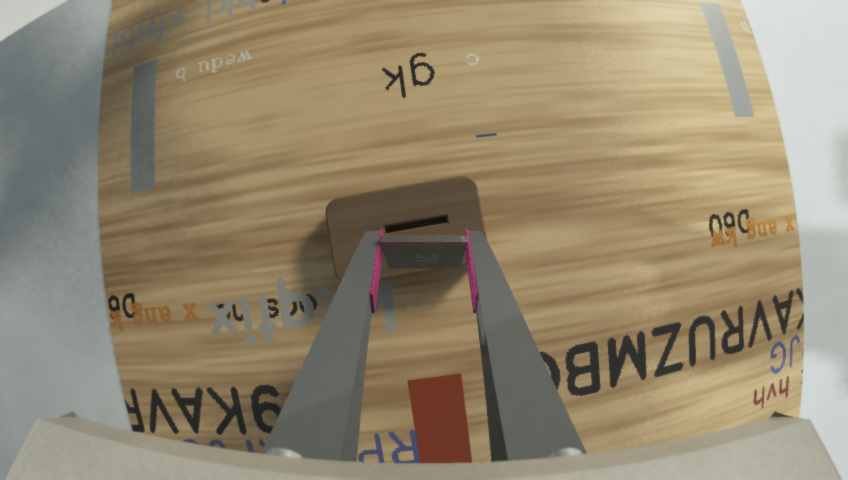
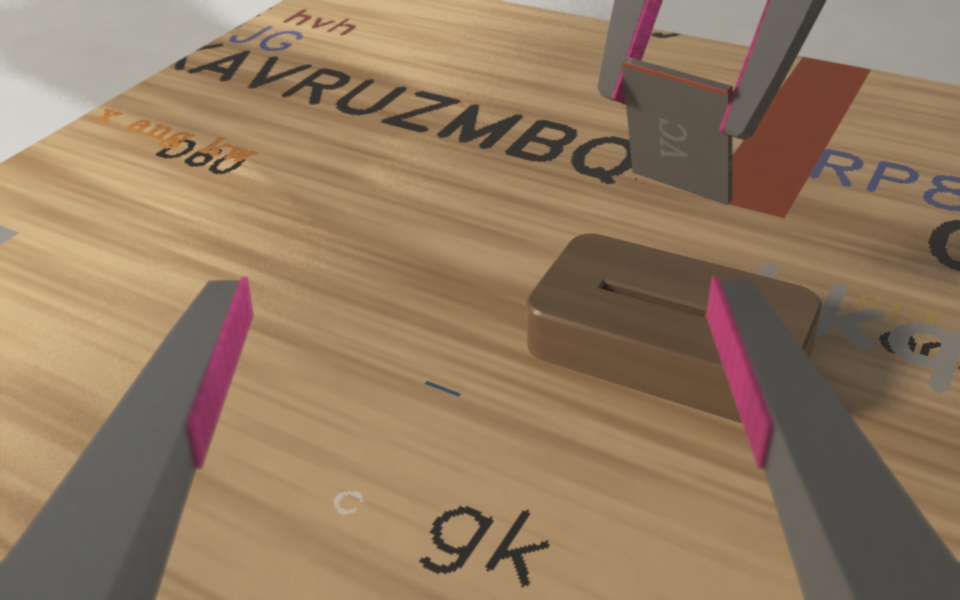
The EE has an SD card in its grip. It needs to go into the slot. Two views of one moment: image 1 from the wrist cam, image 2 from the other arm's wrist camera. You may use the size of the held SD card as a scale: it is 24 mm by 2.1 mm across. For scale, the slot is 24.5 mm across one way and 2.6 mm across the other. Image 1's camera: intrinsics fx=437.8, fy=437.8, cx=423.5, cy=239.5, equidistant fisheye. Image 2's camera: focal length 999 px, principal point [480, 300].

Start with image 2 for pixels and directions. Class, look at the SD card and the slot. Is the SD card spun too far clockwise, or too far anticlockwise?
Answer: clockwise
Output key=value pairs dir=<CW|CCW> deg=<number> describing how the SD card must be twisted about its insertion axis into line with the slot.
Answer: dir=CCW deg=10
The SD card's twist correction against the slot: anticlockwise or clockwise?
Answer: The twist correction is anticlockwise.
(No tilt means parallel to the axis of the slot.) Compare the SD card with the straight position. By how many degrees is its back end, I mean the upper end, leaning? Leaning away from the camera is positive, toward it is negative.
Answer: -13°
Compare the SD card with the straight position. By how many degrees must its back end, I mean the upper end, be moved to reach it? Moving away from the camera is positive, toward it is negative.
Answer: +13°
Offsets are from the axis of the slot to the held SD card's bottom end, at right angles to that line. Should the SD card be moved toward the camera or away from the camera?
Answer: toward the camera
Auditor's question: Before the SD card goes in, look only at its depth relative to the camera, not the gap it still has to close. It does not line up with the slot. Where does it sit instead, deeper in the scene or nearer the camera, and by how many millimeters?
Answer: Deeper in the scene, 15 mm
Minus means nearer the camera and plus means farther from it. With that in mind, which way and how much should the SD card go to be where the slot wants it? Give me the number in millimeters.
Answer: -15 mm
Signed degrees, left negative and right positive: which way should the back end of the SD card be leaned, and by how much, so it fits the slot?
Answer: +6°
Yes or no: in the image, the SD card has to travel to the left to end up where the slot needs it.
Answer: Yes
